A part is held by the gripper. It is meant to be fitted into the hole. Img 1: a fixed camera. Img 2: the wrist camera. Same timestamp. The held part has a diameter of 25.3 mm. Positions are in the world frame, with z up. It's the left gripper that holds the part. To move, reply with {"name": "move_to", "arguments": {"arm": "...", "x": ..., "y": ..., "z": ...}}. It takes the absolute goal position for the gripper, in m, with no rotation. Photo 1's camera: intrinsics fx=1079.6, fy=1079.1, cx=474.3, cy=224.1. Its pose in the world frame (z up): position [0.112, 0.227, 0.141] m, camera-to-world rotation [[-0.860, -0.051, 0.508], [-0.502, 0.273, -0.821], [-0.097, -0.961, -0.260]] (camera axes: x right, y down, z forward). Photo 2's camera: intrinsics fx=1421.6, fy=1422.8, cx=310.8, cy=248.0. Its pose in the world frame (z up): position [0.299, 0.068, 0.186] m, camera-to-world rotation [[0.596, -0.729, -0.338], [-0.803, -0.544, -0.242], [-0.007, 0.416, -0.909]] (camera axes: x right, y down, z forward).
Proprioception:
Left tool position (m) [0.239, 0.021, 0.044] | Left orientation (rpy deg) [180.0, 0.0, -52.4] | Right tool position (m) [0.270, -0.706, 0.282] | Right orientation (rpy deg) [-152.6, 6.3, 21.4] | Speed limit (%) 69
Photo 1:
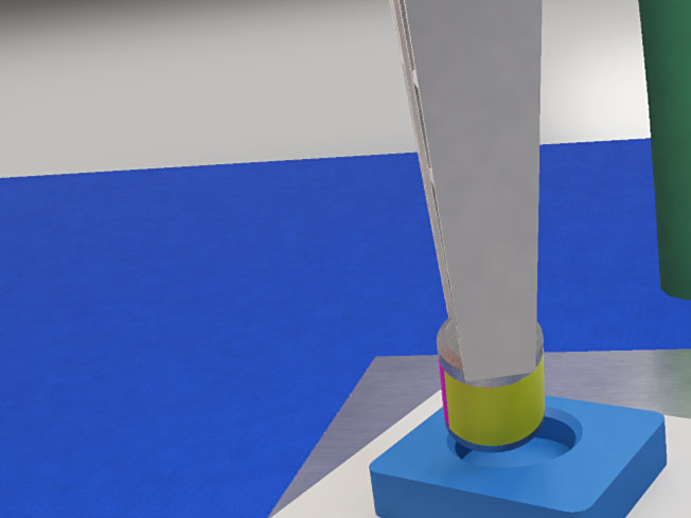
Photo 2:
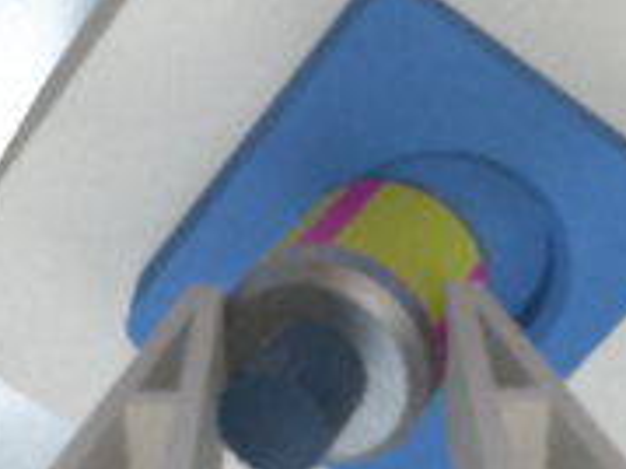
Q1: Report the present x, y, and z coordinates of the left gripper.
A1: [0.239, 0.021, 0.044]
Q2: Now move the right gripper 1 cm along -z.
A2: {"name": "move_to", "arguments": {"arm": "right", "x": 0.270, "y": -0.706, "z": 0.272}}
